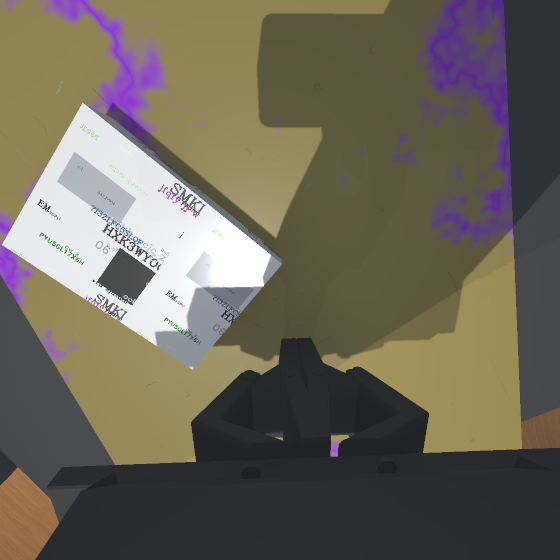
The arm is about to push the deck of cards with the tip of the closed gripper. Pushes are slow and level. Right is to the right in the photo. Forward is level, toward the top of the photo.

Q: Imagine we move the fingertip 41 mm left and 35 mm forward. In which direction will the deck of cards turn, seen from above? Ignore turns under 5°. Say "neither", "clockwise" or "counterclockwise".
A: neither

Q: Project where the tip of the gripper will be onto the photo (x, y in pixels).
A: (207, 292)

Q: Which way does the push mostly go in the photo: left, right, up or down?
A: left

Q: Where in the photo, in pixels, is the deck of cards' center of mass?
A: (154, 250)

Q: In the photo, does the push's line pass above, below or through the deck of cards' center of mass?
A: Through it

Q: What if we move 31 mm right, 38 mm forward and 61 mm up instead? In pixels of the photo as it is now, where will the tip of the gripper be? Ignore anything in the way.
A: (448, 360)

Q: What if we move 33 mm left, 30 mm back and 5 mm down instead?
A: (234, 403)

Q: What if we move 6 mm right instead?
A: (309, 358)

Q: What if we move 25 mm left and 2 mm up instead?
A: (245, 361)

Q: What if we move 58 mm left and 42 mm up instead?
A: (137, 430)
